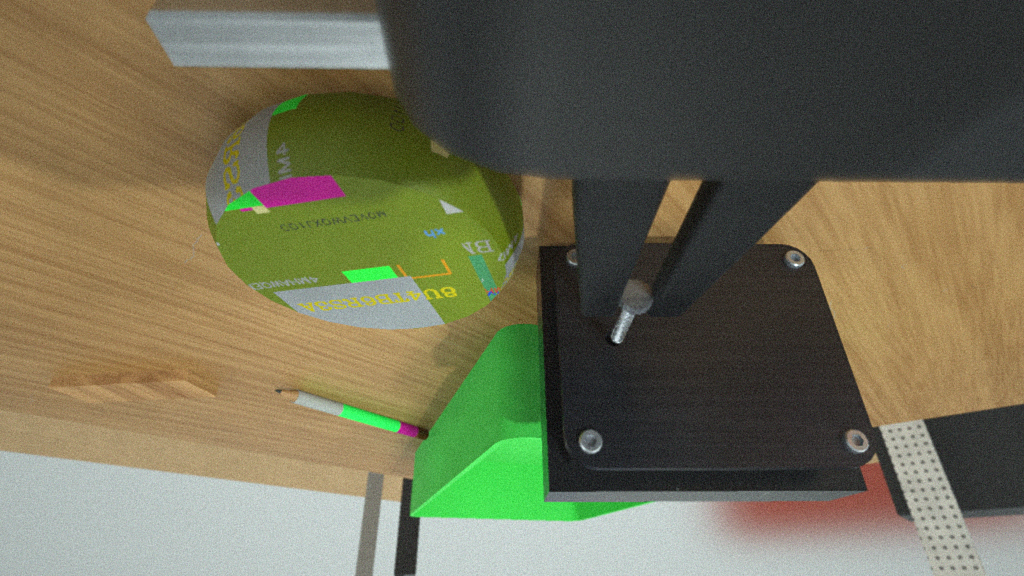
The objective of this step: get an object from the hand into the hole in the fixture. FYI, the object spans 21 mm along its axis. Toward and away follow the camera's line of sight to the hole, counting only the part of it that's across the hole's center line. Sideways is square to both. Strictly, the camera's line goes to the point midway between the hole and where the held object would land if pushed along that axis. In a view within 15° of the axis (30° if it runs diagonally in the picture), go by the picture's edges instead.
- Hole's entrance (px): [613, 338]
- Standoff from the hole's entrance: 4.3 mm
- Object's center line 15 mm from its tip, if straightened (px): [631, 308]
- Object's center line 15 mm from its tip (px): [630, 307]
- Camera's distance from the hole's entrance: 13.0 cm
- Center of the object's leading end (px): [617, 337]
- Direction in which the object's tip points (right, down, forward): [-0.01, 0.51, 0.86]
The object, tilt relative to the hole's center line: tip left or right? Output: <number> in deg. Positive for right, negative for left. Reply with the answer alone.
0.7
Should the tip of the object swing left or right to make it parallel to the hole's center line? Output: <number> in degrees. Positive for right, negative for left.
-0.7
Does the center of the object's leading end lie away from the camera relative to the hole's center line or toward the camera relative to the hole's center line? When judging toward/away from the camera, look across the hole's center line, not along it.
Toward
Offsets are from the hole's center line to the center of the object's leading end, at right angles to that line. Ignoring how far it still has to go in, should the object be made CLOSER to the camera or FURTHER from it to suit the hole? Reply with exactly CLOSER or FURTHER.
FURTHER
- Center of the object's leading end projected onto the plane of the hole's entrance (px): [613, 345]
